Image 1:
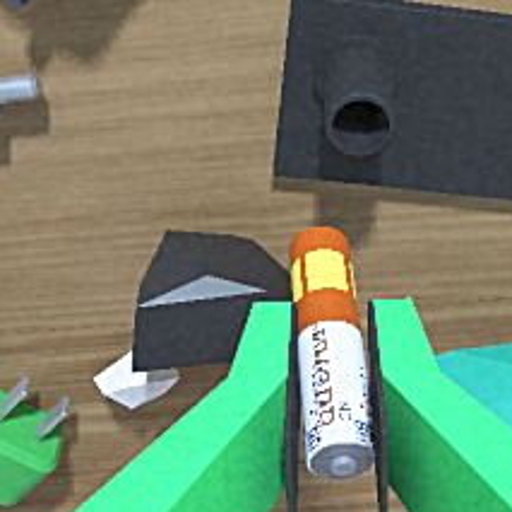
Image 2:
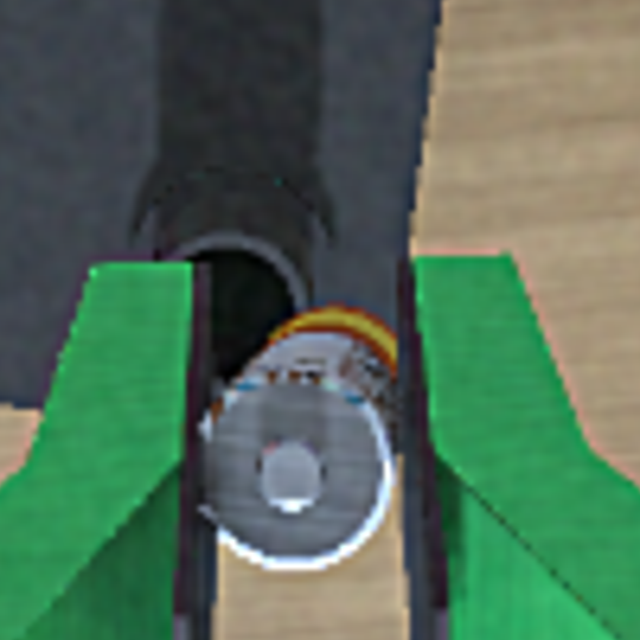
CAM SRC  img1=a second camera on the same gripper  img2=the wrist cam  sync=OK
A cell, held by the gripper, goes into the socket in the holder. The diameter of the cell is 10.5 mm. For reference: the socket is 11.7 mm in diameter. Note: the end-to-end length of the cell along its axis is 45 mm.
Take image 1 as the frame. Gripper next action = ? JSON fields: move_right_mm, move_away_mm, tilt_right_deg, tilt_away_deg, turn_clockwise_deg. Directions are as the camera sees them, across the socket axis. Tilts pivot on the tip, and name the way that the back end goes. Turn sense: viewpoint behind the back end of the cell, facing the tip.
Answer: {"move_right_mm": 8.7, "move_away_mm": -2.2, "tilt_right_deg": -4, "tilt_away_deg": -7, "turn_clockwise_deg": 0}
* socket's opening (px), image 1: (360, 126)
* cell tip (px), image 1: (319, 246)
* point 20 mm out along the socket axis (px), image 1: (364, 182)
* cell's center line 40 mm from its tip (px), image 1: (339, 438)
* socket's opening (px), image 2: (226, 314)
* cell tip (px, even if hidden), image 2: (336, 379)
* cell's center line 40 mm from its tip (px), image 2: (297, 459)
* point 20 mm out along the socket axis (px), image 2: (219, 366)
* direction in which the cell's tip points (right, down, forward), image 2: [0.05, -0.07, 1.00]
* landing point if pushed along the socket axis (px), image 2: (329, 283)
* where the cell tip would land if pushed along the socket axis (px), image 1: (318, 137)
